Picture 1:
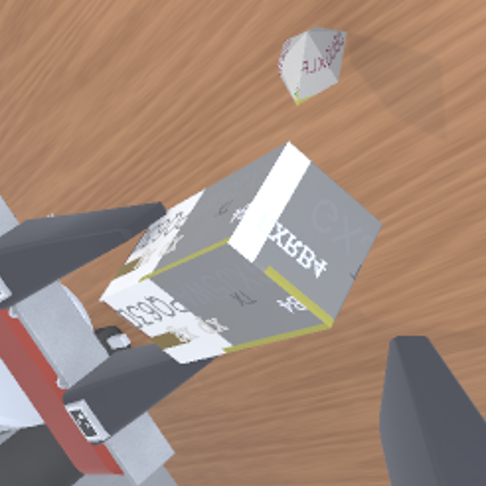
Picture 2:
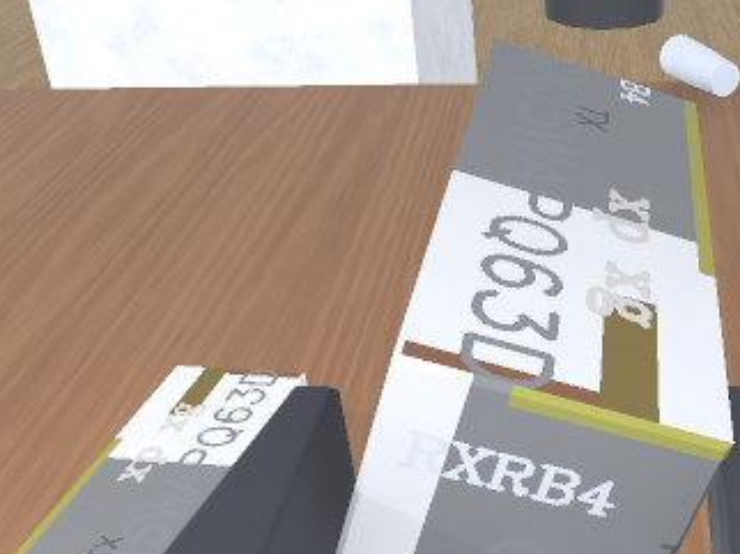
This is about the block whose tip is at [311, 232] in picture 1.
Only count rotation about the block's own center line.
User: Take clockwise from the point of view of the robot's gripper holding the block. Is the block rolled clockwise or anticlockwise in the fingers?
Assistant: clockwise
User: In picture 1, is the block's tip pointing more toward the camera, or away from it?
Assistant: toward
